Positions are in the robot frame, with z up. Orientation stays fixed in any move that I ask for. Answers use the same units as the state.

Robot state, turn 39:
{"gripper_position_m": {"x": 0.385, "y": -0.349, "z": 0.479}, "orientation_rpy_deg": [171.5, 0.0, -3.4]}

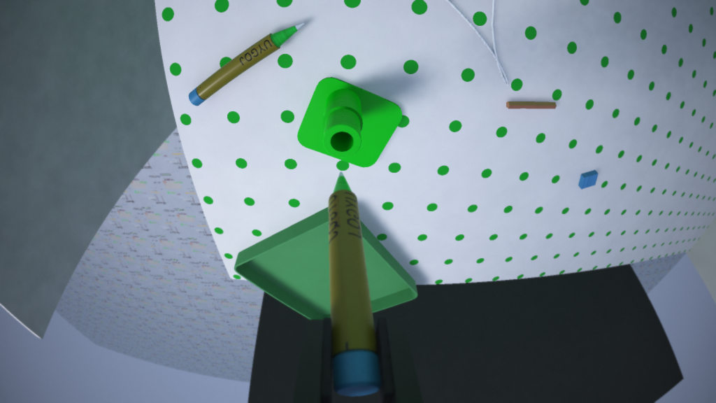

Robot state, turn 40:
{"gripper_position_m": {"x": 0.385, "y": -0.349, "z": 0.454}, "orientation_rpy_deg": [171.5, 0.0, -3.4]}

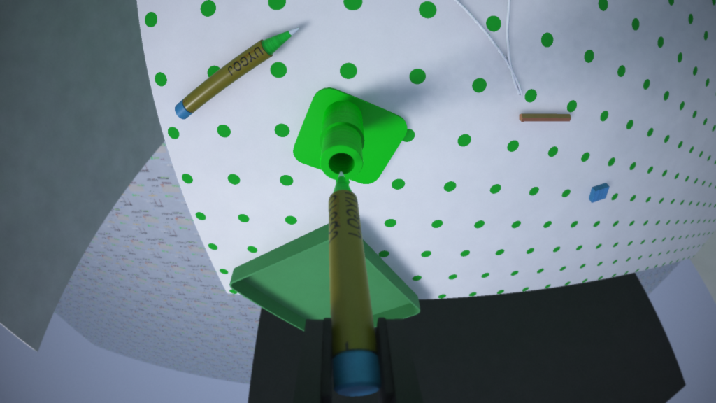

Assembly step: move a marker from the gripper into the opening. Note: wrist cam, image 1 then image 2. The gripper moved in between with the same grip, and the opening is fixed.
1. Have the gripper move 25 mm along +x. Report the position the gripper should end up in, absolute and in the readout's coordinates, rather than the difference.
{"x": 0.410, "y": -0.349, "z": 0.454}
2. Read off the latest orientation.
[171.5, 0.0, -3.4]
